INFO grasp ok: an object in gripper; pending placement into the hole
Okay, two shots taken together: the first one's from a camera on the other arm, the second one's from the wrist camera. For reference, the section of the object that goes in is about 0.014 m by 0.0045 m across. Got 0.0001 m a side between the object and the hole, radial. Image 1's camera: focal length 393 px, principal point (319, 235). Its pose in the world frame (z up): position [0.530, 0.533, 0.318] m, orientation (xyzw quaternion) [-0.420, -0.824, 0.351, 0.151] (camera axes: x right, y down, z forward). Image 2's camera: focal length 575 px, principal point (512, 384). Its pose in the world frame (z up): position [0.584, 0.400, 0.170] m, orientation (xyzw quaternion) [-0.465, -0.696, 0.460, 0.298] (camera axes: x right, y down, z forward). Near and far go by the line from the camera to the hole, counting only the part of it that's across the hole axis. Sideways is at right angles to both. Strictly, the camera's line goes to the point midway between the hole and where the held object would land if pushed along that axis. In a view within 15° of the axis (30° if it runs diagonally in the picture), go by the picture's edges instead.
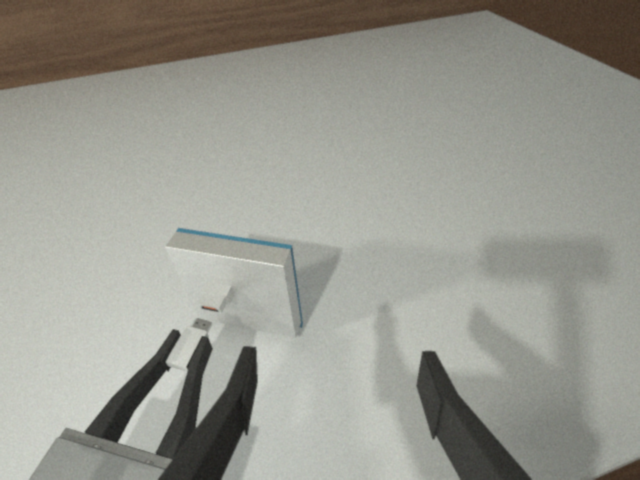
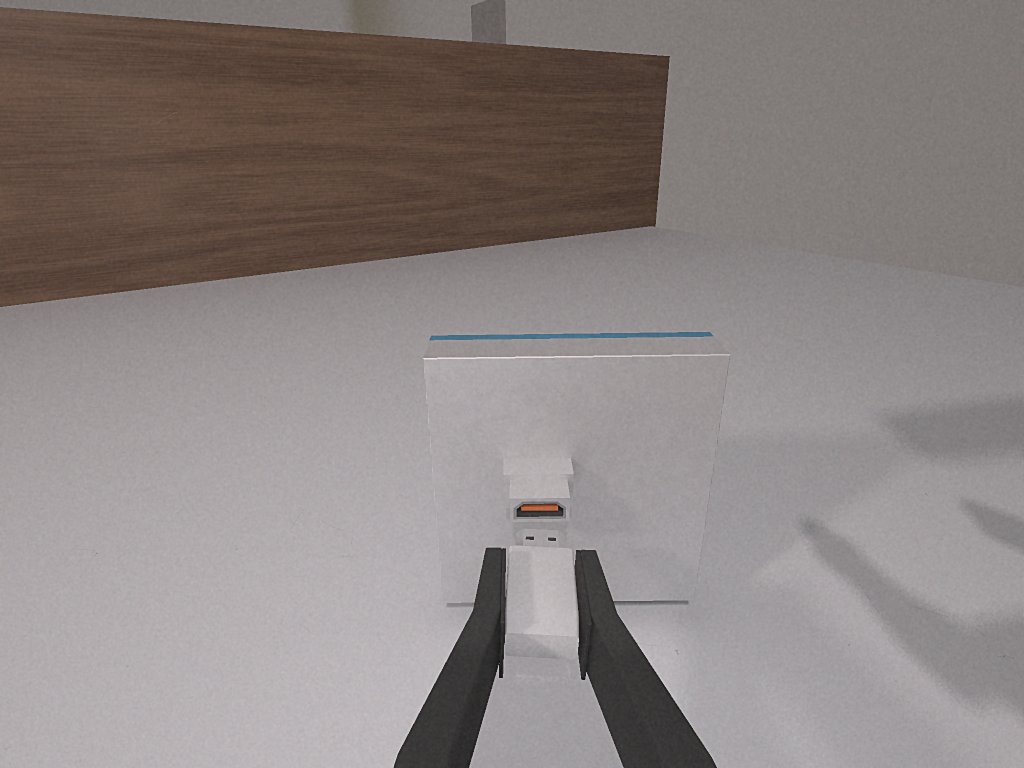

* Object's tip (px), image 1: (203, 320)
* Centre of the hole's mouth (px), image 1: (209, 308)
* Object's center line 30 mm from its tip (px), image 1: (183, 356)
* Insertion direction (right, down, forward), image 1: [0.24, -0.70, 0.68]
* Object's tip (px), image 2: (540, 535)
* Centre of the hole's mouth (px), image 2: (539, 510)
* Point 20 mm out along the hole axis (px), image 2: (543, 554)
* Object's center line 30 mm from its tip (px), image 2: (541, 616)
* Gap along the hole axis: 10.3 mm
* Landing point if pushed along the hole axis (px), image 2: (538, 513)
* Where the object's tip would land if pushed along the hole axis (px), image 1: (209, 309)

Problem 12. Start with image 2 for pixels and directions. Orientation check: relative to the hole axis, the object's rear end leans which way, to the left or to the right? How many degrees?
Left, 2°

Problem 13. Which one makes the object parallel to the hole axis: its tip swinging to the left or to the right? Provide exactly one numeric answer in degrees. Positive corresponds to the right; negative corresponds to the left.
-2

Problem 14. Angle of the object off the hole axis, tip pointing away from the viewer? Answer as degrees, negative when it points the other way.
-1
